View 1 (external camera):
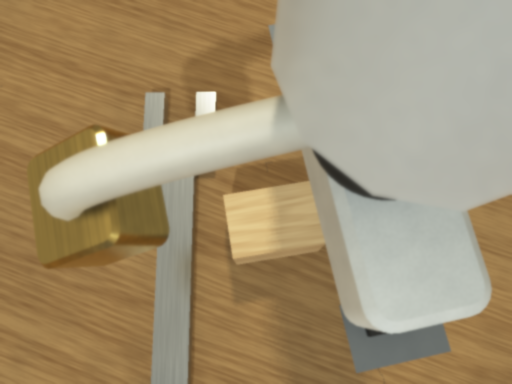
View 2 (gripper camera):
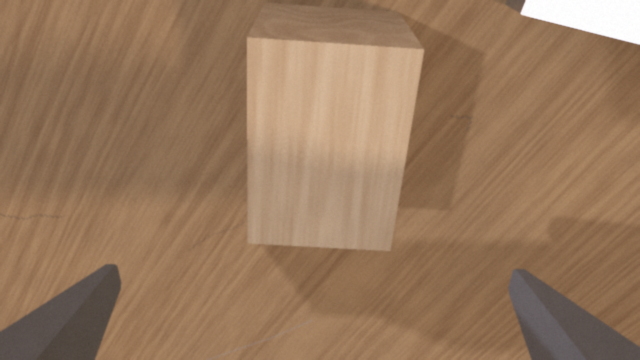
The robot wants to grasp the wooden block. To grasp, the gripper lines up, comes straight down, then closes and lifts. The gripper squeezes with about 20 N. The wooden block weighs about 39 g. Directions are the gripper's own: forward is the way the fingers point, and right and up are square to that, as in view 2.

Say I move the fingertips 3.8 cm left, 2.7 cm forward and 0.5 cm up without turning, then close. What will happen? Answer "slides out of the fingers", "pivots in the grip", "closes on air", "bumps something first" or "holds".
bumps something first
